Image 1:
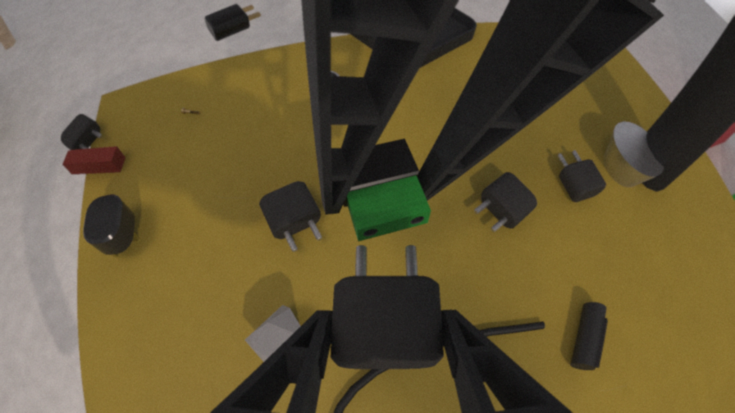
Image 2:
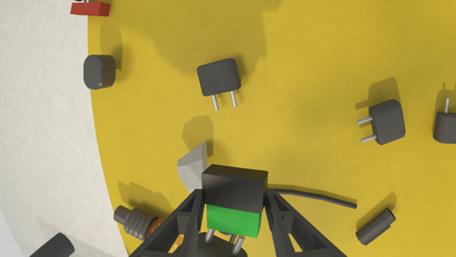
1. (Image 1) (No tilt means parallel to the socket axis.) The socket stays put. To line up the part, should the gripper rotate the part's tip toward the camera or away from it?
Rotate the tip 7° toward the camera.
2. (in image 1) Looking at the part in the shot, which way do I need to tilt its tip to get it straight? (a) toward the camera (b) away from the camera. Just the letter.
a
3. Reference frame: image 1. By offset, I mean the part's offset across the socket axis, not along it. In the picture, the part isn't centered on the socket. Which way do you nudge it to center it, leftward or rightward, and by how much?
Rightward, 5.5 mm
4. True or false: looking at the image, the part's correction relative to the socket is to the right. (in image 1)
True
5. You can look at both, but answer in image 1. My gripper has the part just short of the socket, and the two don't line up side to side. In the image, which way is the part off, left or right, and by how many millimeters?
Left, 5.5 mm
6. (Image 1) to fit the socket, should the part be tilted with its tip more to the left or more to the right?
left
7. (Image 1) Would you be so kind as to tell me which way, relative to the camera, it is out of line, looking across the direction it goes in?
Away from the camera
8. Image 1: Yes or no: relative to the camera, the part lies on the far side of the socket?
Yes
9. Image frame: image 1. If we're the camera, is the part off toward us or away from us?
away from us
